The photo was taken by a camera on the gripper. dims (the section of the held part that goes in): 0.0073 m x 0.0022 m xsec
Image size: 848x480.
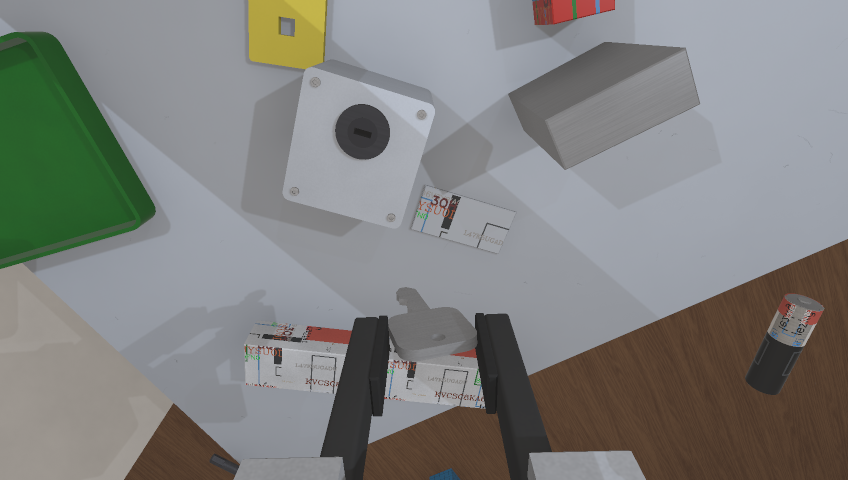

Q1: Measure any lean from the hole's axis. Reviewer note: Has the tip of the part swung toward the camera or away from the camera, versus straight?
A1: The tip has swung 13° away from the camera.

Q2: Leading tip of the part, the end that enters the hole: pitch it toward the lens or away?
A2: Toward the lens
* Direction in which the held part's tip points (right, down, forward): [-0.28, -0.25, 0.93]

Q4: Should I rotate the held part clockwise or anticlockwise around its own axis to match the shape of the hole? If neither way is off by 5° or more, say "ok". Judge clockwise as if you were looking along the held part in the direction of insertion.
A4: Clockwise
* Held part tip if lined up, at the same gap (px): [338, 179]

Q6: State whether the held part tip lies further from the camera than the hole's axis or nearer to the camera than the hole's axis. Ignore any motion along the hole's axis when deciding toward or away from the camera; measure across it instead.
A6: Further

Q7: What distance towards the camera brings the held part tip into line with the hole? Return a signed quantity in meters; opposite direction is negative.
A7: 0.0346
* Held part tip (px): [403, 290]
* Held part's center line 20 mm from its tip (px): [418, 313]
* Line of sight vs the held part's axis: 25°
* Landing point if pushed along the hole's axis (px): [406, 216]
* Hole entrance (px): [362, 133]

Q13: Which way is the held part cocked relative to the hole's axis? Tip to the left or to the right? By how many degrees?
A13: 13° left

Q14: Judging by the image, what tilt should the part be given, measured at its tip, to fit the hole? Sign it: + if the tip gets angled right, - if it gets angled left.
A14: 13°
